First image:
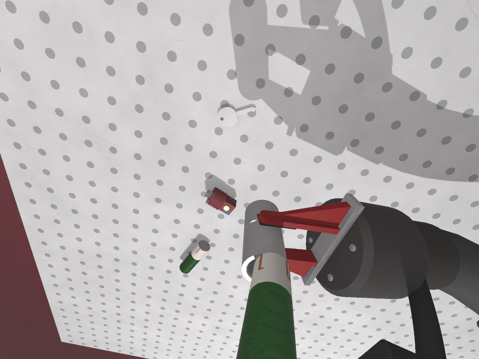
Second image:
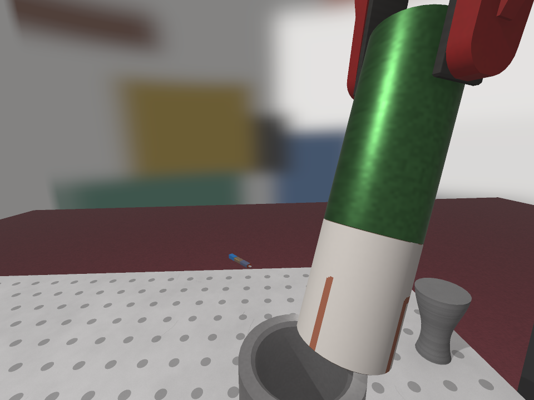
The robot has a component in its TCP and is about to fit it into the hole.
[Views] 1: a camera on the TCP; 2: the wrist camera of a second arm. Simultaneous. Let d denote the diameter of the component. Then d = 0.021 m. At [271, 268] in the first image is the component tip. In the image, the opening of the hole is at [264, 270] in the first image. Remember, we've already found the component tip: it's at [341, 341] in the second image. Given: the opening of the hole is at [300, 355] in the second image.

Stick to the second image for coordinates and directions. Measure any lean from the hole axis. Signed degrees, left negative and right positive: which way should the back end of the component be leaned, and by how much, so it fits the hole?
-11°
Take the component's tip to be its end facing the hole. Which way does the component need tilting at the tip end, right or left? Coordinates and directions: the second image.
Right
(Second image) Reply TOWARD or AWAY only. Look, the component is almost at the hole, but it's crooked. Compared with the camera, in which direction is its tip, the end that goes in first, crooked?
TOWARD
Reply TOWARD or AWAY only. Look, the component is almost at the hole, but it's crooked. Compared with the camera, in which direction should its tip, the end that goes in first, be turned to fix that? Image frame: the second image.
AWAY
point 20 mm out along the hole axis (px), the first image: [266, 300]
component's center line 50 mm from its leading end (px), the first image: [267, 348]
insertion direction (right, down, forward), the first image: [0.06, -0.48, 0.88]
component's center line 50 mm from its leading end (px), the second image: [395, 128]
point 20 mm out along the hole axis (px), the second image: [303, 279]
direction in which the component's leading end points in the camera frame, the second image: [-0.24, 0.97, 0.01]
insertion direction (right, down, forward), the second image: [0.00, 0.98, 0.21]
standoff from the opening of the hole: 5.1 mm
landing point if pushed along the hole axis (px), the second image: [339, 359]
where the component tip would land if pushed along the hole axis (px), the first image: [271, 261]
